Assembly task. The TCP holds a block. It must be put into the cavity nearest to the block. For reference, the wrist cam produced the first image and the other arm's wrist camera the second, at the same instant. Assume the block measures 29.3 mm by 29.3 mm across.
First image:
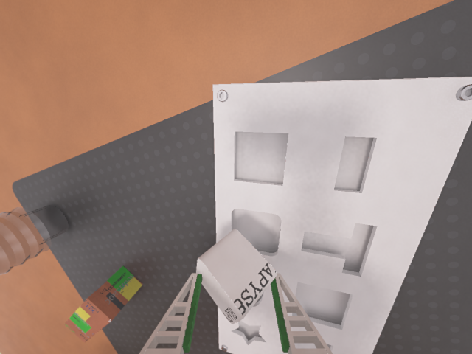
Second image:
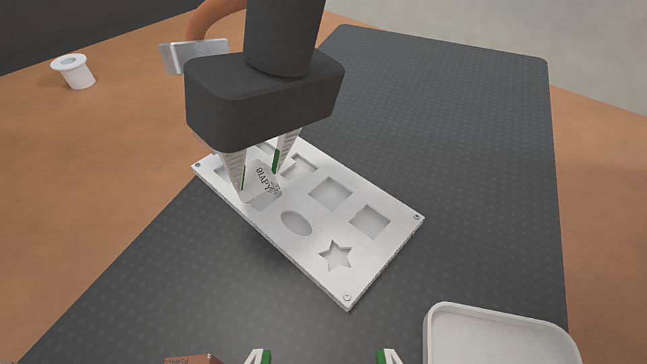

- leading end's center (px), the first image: [248, 259]
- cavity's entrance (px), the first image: [254, 233]
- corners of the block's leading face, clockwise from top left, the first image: [234, 226], [279, 273], [260, 288], [225, 248]
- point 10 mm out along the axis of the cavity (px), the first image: [251, 243]
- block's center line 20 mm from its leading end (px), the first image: [219, 287]
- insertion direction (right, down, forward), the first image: [0.25, -0.31, 0.92]
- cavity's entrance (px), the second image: [261, 194]
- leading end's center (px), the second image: [261, 184]
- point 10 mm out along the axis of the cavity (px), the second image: [260, 187]
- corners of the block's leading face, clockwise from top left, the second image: [240, 178], [268, 162], [282, 191], [253, 206]
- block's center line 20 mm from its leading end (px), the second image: [251, 181]
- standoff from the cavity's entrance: 1.77 cm
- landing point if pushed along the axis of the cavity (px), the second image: [264, 196]
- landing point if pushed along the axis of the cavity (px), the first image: [253, 238]
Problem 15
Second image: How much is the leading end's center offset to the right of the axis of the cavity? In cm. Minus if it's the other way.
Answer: 0.15
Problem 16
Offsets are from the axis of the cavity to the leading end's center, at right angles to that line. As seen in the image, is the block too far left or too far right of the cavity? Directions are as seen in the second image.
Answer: Too far right
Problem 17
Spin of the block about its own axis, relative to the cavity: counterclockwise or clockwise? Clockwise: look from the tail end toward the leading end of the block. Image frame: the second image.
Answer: clockwise
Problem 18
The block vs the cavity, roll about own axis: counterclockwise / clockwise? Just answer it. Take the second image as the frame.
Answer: clockwise
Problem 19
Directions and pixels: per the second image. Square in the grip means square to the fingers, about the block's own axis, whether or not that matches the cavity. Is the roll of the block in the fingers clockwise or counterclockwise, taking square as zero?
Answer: clockwise
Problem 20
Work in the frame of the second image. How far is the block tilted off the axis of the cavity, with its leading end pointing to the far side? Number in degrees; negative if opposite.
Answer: 27
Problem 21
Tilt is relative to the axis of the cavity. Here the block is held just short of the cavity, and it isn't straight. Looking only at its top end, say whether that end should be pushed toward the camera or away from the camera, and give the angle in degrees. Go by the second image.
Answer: Away from the camera, 27°
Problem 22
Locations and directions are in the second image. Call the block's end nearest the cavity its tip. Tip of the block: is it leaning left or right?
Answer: Right.
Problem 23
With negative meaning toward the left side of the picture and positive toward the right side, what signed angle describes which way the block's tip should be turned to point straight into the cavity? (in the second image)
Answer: -20°
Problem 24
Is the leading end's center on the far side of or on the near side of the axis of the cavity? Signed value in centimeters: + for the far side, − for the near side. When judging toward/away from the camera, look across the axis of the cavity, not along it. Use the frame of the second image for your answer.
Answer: -0.39
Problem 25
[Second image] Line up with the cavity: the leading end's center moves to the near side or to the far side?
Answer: far side
